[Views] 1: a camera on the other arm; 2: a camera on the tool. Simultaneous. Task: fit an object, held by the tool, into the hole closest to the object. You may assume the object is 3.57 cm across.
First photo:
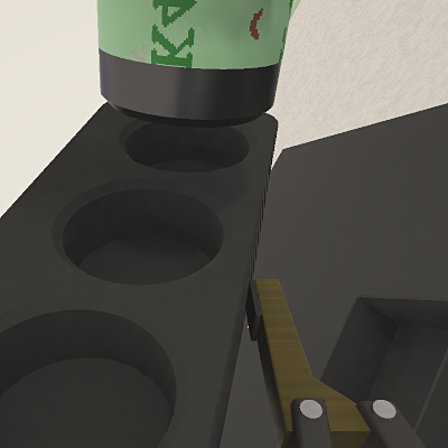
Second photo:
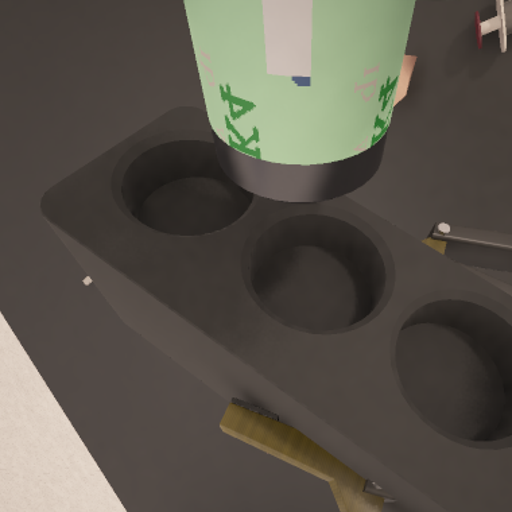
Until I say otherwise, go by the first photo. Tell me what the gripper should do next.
Tilt the object's back end 4° to the left and 7° toward the viewer, pivoting on its leading end. Move the object 10 mm to the left and 11 mm toward the viewer. Then push it straight in.
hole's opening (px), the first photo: (143, 224)
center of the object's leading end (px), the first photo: (186, 103)
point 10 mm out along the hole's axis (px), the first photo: (140, 184)
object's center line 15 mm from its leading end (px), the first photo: (192, 20)
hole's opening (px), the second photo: (319, 263)
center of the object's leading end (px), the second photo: (300, 154)
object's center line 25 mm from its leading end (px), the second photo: (300, 15)
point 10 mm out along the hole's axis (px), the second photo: (325, 239)
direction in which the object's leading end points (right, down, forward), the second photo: [-0.02, 0.52, 0.85]
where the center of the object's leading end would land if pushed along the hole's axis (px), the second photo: (292, 222)
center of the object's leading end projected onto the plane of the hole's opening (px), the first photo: (184, 196)
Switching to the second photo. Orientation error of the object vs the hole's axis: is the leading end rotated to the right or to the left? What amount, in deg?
right, 6°
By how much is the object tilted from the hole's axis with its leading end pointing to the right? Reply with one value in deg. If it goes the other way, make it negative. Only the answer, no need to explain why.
+6
